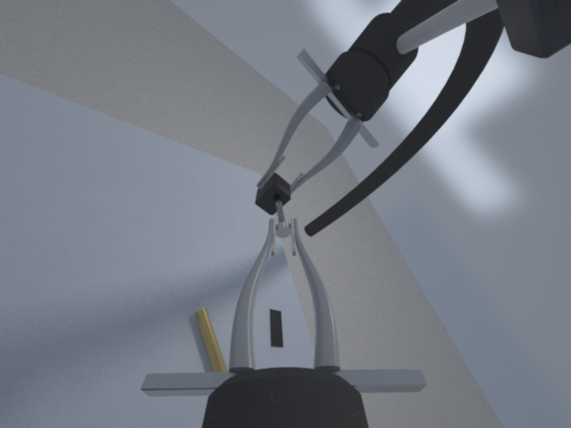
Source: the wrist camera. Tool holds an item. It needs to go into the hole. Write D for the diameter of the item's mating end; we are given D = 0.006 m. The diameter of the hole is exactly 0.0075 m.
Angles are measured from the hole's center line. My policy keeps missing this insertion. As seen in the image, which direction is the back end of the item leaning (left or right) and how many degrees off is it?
Right, 7.7 degrees
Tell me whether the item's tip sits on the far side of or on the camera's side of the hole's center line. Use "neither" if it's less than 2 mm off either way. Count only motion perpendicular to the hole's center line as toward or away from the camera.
Far side
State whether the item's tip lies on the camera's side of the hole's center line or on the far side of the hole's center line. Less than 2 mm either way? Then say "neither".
Far side
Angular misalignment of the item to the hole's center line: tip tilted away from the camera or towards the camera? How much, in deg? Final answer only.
Towards, 8.3°
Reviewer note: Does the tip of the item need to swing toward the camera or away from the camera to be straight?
The tip needs to swing 8.3° away from the camera.
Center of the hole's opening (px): (276, 197)
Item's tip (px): (278, 203)
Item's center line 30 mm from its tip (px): (282, 226)
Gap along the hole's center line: 0.7 mm
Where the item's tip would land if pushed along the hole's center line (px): (278, 202)
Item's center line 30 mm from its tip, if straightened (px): (278, 223)
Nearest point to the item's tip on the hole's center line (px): (276, 197)
